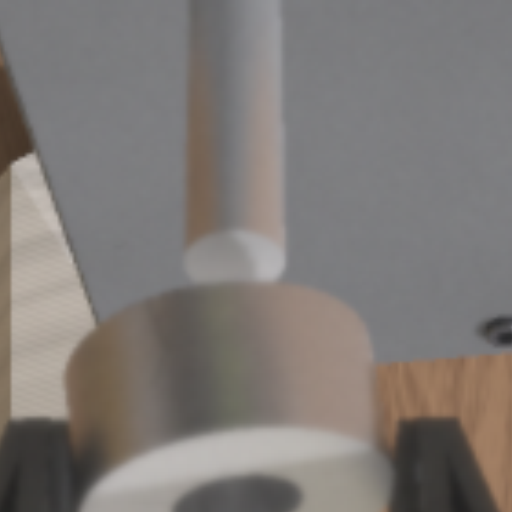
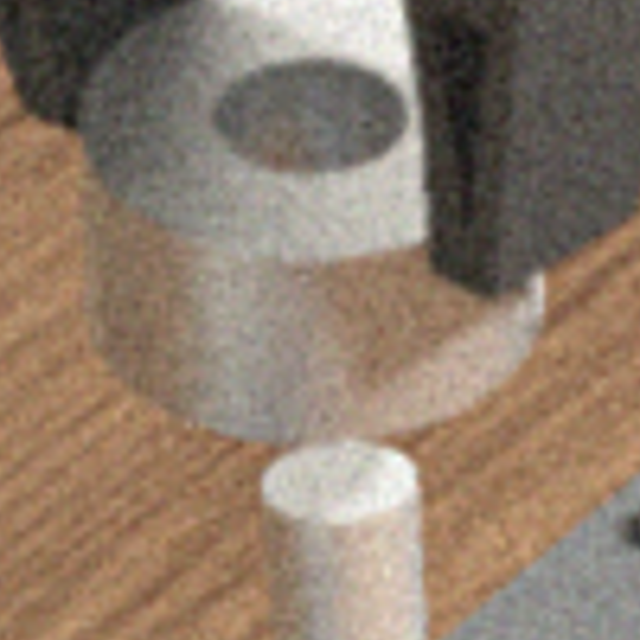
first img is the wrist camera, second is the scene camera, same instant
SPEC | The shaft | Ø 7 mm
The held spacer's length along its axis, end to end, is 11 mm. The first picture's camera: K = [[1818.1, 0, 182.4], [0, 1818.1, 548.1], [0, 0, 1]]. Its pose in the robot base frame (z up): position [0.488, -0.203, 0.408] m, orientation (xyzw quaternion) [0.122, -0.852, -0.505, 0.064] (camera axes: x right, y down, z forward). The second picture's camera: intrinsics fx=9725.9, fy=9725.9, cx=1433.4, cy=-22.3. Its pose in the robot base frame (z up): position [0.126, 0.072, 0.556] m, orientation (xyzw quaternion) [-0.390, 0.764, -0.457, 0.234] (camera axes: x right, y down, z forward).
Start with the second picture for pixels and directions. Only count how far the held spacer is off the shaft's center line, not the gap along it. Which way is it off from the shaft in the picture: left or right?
Left
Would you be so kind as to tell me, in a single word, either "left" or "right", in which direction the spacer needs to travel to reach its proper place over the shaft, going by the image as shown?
right
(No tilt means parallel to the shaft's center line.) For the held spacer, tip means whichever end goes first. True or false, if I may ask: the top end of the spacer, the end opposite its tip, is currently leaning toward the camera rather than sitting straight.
True
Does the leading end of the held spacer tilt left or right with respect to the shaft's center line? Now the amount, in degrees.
Left, 2°
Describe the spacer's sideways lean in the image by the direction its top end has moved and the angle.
Right, 2°
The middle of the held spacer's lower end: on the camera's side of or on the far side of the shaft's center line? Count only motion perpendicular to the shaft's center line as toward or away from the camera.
Far side
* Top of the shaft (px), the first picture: (234, 262)
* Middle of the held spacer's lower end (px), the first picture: (216, 362)
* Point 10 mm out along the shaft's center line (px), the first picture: (234, 383)
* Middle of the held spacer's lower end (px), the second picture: (314, 305)
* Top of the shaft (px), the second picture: (339, 481)
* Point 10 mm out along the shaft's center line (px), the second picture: (327, 288)
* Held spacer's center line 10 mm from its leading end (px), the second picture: (312, 127)
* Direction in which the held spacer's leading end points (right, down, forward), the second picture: [-0.06, 0.81, 0.59]
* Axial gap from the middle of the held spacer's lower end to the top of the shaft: 8.6 mm
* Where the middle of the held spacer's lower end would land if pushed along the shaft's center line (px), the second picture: (324, 470)
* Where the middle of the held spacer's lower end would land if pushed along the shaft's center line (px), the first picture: (217, 259)
